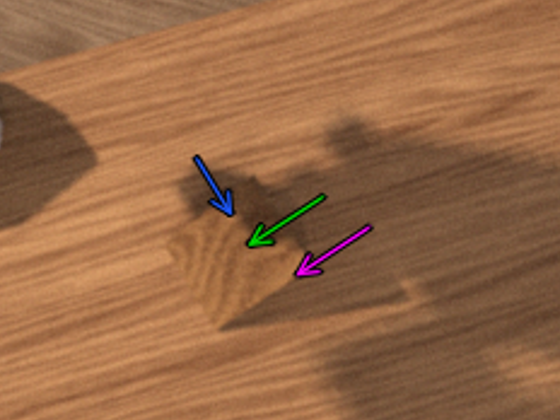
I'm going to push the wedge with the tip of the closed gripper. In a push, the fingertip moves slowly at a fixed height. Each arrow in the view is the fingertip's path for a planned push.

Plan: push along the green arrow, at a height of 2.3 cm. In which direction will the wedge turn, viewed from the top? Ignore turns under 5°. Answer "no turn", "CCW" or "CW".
no turn

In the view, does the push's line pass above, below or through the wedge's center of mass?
Through it

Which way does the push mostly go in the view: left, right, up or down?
left

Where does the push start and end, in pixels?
From [323, 197] to [250, 244]
